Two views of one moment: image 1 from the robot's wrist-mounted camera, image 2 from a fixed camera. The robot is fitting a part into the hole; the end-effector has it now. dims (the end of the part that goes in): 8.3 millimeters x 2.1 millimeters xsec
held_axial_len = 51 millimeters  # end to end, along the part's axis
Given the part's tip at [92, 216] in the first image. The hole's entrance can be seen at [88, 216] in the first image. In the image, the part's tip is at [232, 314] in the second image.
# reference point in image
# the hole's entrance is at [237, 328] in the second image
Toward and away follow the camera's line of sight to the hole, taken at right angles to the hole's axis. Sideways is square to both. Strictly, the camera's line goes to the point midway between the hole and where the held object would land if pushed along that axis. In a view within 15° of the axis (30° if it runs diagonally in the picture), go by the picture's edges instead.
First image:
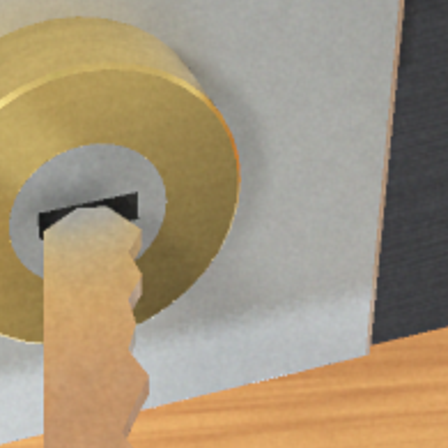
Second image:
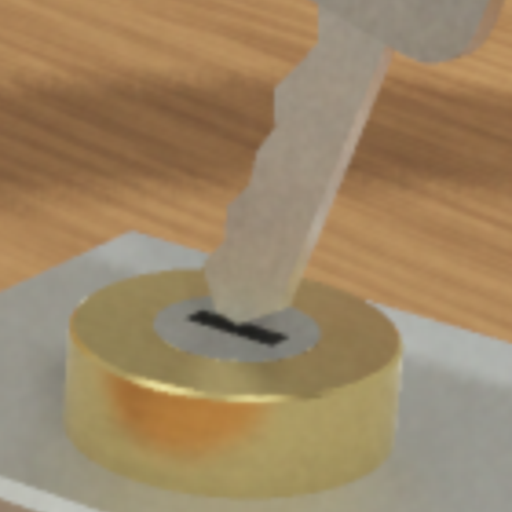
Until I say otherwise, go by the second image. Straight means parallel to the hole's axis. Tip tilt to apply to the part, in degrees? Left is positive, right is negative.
-16°

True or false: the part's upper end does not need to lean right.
true

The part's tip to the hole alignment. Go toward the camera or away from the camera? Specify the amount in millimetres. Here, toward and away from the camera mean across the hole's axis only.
away, 1 mm

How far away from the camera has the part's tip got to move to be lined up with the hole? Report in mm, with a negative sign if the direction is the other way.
+1

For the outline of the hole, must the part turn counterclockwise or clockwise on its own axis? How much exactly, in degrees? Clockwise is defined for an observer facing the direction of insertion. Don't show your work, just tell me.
counterclockwise, 2 deg

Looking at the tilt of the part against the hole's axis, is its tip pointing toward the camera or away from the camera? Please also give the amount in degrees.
away, 4 deg

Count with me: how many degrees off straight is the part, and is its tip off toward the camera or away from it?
4 degrees, away from the camera.

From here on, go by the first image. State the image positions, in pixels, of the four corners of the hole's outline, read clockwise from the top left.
[37, 213], [137, 191], [138, 218], [39, 240]

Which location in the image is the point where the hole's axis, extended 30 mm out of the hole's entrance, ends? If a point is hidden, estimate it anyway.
[206, 440]

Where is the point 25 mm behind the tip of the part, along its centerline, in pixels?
[99, 436]

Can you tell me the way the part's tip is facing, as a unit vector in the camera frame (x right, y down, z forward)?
[-0.02, -0.74, 0.68]

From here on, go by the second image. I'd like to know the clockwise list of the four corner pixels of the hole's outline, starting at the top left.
[183, 319], [202, 309], [291, 337], [273, 347]

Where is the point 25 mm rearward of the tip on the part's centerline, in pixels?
[337, 56]

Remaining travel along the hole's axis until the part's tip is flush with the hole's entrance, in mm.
2 mm

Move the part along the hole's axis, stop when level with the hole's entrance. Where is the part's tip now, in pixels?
[231, 331]

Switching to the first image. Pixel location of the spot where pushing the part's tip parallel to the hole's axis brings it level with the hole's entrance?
[87, 207]

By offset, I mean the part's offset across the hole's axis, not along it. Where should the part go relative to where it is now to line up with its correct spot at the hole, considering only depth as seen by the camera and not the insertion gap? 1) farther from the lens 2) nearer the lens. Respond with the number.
1
